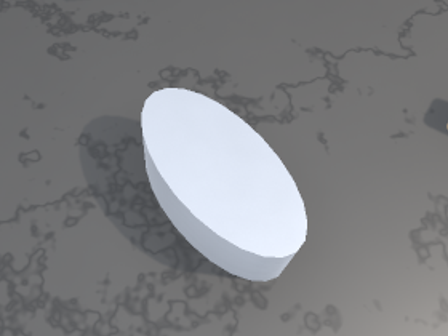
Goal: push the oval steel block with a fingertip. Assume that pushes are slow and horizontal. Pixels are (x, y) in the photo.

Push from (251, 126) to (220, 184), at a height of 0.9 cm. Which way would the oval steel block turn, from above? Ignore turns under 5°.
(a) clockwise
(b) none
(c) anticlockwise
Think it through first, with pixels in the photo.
In the photo, it goes mostly down.
The center of mass is at (216, 184). Projected to the push's height, it's at (214, 192).
The push's line passes through the center of mass.
Pushing down, through the center of mass, slides it with almost no turn.
Answer: b
